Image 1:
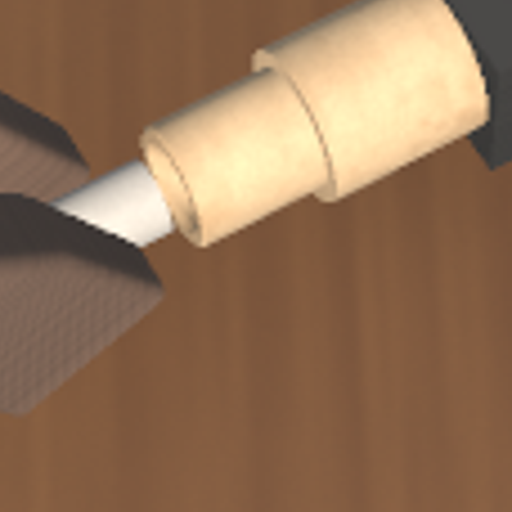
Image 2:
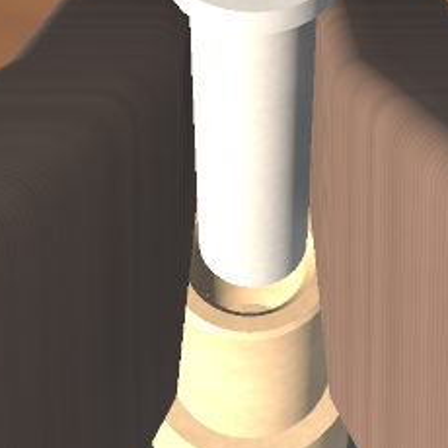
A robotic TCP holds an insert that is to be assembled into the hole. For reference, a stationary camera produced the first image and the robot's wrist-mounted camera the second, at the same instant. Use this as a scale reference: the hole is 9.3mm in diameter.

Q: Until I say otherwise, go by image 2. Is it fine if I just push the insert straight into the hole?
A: Yes. It's lined up and straight, so push it straight in.
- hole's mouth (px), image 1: (172, 188)
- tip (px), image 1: (152, 195)
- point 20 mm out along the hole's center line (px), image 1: (8, 270)
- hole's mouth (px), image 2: (249, 255)
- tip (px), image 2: (253, 238)
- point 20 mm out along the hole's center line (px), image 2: (249, 91)
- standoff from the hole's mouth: 2.3 mm
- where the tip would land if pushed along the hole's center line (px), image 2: (253, 255)
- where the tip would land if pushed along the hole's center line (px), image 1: (170, 186)
